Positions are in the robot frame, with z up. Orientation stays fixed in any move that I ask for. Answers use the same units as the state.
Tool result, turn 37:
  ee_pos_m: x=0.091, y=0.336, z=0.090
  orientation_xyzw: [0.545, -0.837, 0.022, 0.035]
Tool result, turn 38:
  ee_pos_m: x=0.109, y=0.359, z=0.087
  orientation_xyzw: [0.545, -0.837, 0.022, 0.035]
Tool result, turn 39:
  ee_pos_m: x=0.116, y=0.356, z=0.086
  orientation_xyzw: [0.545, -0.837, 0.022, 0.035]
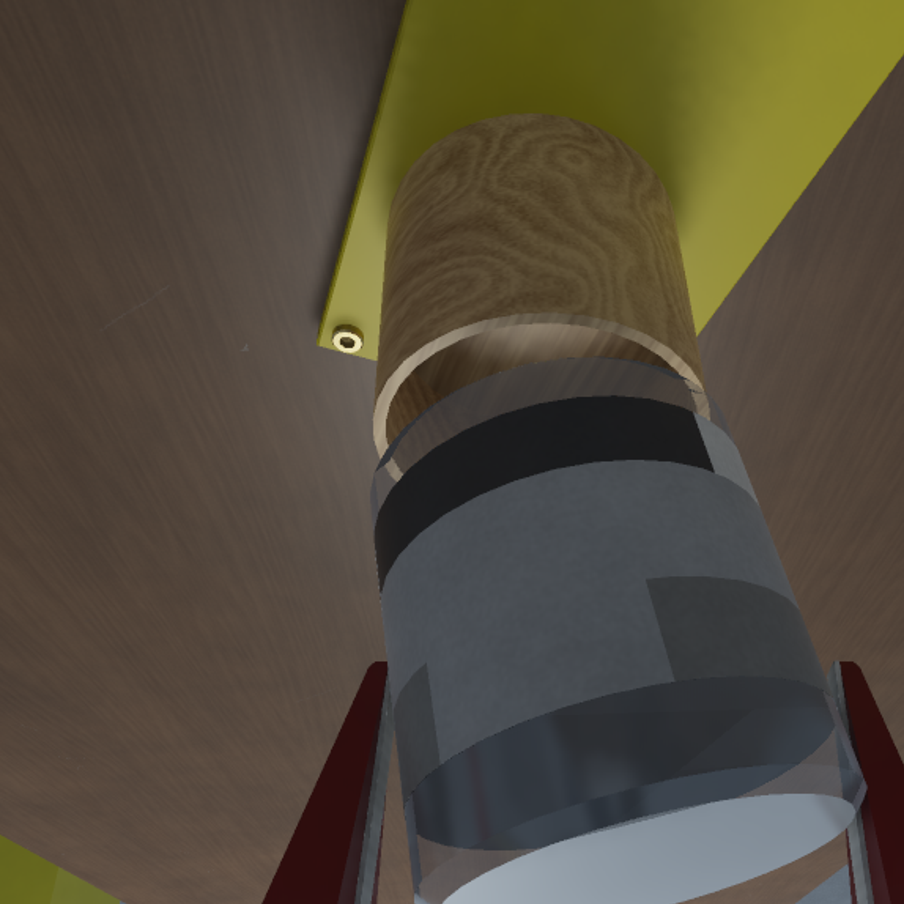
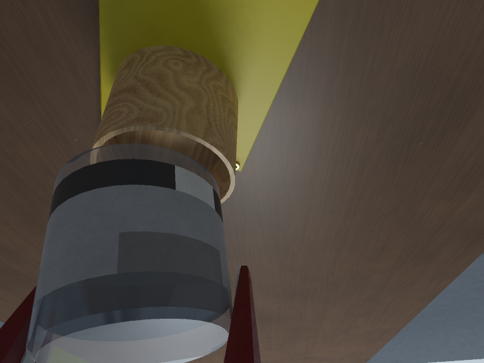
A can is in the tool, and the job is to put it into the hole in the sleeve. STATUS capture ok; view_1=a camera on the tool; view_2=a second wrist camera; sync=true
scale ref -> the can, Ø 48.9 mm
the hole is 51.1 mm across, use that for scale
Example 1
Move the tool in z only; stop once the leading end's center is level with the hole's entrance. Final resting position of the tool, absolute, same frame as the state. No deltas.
x=0.116, y=0.356, z=0.064
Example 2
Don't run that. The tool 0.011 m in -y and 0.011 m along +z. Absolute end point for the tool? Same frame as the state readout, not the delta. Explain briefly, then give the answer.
Now at x=0.116, y=0.356, z=0.086
Move by x=0.000, y=-0.011, z=0.011
x: 0.116 + 0.000 = 0.116
y: 0.356 - 0.011 = 0.345
z: 0.086 + 0.011 = 0.097
So: x=0.116, y=0.345, z=0.097
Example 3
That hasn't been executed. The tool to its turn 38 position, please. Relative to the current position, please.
x=-0.007, y=0.003, z=0.001
